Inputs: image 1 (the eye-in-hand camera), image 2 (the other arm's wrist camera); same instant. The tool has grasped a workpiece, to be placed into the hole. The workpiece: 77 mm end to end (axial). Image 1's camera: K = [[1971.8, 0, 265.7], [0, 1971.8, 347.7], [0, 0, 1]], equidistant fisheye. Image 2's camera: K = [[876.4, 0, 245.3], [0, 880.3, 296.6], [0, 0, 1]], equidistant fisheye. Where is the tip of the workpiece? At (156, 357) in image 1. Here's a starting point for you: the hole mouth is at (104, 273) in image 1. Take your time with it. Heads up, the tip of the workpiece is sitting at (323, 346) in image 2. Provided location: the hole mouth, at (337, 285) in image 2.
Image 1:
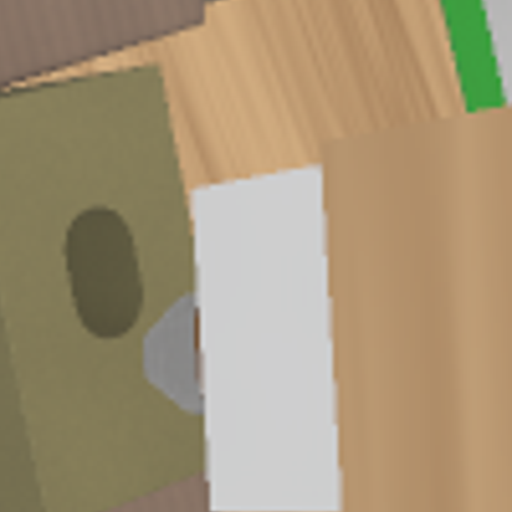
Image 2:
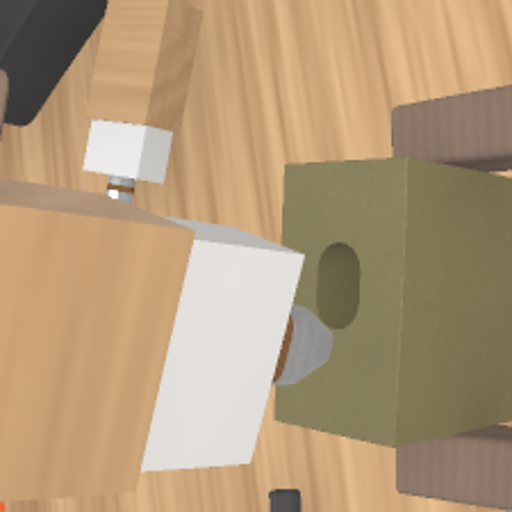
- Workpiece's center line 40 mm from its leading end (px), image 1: (486, 327)
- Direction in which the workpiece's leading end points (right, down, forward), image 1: [-0.65, 0.06, 0.75]
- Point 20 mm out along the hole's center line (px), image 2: (229, 285)
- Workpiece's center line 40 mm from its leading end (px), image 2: (63, 335)
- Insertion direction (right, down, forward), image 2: [0.74, -0.01, 0.67]
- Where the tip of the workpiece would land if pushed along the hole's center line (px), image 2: (341, 345)
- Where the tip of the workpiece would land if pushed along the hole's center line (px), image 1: (131, 357)
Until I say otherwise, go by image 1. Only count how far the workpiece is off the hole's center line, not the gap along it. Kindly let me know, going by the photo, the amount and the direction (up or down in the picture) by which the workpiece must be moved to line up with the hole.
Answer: Up, 7.6 mm
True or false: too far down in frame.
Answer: True
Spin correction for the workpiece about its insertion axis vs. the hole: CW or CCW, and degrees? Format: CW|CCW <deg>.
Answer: CCW 13
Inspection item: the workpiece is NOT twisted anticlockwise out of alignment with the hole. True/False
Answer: True
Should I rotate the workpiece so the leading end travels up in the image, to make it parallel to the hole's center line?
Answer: Yes
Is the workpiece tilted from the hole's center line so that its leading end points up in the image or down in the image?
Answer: Down
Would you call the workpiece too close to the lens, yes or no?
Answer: No
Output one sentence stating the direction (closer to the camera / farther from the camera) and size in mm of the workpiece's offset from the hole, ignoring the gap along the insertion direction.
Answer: The workpiece is 2.9 mm farther from the camera.
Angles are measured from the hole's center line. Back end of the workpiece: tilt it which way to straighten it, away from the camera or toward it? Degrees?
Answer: Away from the camera, 2°
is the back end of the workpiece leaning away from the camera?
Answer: no
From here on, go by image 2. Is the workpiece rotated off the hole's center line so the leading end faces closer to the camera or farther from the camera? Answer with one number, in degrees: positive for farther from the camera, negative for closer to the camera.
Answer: -1
